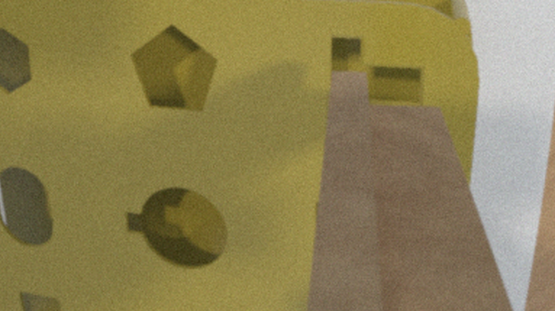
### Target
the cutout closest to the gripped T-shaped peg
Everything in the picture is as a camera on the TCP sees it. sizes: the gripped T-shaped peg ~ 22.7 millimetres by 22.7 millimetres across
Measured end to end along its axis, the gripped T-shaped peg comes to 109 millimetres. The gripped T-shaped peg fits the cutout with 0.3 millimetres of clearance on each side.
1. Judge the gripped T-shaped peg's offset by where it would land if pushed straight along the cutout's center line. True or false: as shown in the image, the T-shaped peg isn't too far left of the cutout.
True
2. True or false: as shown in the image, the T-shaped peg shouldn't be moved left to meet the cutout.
False
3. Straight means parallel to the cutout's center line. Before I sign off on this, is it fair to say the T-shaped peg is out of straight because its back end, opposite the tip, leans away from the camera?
No
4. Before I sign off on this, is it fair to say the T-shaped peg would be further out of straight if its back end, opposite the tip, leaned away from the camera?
No
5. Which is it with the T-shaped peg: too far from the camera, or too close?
Too close to the camera, 2.9 mm.
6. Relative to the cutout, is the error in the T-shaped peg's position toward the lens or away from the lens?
Toward the lens
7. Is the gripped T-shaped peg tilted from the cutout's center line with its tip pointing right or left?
Left
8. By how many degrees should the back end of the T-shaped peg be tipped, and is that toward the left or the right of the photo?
6°, toward the left.
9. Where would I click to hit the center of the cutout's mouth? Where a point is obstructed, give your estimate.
(374, 84)
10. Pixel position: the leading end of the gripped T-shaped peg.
(384, 123)
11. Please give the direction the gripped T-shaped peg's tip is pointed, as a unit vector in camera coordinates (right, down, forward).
[0.04, -0.26, 0.97]
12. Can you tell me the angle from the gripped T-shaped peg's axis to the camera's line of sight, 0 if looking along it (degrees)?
19 deg
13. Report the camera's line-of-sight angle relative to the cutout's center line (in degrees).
18 deg
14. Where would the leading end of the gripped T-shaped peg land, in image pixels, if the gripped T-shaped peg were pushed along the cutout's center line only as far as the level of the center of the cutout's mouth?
(393, 77)
